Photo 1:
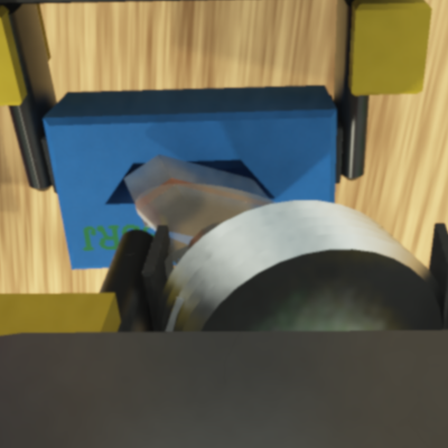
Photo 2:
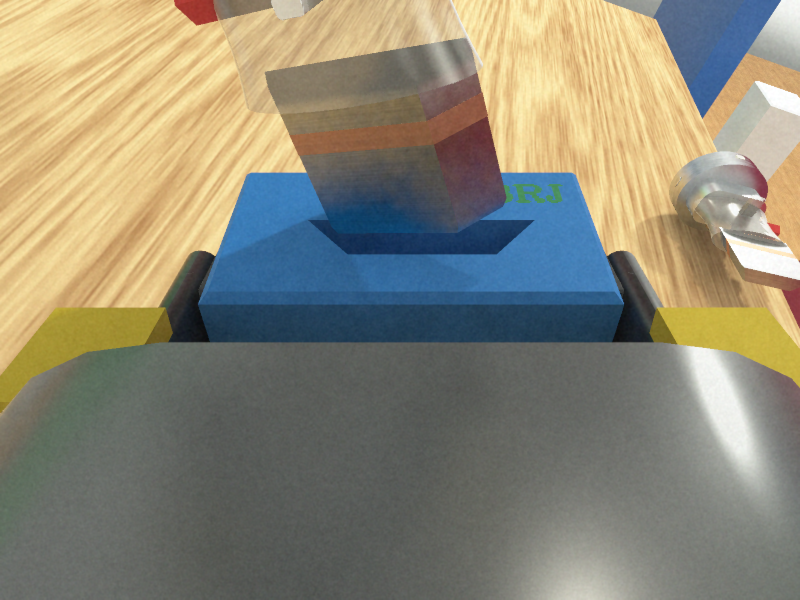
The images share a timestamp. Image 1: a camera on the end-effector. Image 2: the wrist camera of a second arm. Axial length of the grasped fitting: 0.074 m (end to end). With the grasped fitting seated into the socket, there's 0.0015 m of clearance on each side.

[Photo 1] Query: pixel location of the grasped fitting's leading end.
(201, 180)
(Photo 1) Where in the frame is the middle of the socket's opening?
(188, 181)
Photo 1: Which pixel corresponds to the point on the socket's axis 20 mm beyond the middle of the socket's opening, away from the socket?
(183, 213)
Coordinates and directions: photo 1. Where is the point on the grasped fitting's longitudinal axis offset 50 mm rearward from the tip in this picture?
(271, 282)
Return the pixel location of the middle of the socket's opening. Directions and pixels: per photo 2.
(421, 236)
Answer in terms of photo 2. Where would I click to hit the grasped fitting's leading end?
(402, 220)
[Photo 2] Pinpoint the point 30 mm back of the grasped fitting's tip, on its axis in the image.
(338, 47)
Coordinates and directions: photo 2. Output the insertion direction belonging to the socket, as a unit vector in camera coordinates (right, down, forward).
[0.00, 0.73, 0.68]
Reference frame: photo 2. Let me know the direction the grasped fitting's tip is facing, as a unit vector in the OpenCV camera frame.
[0.29, 0.74, 0.61]
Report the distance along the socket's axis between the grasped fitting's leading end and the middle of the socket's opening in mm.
5 mm
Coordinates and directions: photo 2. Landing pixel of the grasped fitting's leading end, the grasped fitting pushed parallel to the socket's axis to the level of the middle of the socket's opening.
(402, 243)
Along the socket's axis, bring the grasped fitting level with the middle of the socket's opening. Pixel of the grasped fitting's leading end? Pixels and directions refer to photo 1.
(202, 173)
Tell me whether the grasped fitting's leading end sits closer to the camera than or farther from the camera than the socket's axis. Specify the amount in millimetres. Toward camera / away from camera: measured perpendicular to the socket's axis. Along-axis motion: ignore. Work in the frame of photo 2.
Closer, 2 mm
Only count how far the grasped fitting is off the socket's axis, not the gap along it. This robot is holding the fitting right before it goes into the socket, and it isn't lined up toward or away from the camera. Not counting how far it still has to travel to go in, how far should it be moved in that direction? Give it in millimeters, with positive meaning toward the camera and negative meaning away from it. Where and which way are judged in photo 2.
-2 mm
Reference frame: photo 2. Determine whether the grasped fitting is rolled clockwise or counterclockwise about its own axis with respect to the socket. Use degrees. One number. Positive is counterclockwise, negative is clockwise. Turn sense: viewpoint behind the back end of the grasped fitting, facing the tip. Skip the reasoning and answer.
-23
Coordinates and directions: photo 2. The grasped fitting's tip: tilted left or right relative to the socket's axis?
Right
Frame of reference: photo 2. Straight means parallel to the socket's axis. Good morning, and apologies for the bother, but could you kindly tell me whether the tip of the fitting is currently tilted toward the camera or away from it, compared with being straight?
Toward
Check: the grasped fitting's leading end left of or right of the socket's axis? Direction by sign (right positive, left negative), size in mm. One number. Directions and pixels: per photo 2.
-3
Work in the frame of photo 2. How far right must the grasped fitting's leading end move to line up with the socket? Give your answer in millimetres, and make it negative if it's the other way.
+3
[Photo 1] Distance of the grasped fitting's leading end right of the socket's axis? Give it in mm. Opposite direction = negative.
+3
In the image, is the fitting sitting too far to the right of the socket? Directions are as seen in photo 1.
Yes
